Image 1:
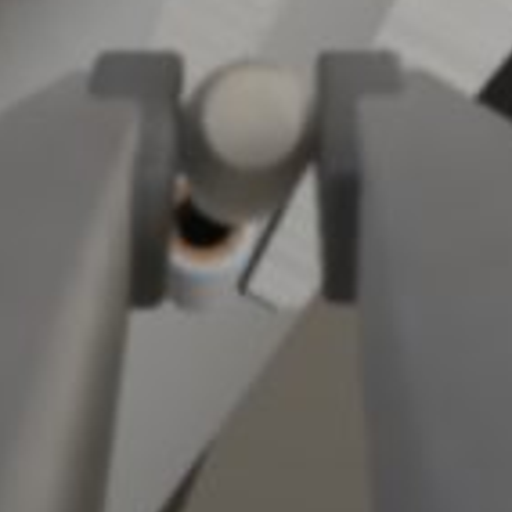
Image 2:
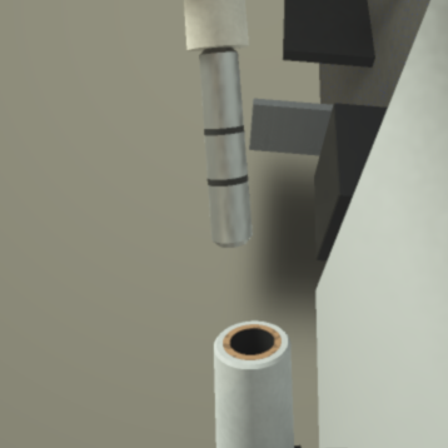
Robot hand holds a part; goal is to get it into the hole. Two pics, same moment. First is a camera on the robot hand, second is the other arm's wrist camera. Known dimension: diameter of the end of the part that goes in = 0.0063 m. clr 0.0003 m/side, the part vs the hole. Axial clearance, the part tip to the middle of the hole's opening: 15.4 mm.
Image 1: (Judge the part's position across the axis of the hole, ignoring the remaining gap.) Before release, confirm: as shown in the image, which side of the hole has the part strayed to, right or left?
Right

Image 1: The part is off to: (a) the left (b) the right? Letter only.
b

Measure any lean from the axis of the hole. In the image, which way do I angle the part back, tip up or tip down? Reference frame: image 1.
Tip down
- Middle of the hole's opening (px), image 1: [204, 218]
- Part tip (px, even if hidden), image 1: [233, 192]
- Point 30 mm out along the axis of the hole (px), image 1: [208, 160]
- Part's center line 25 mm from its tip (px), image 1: [240, 168]
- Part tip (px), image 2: [232, 243]
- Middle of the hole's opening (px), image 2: [252, 341]
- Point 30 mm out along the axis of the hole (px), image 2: [246, 143]
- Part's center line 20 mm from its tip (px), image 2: [222, 110]
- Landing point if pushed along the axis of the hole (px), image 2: [235, 347]
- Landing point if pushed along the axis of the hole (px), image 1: [230, 219]
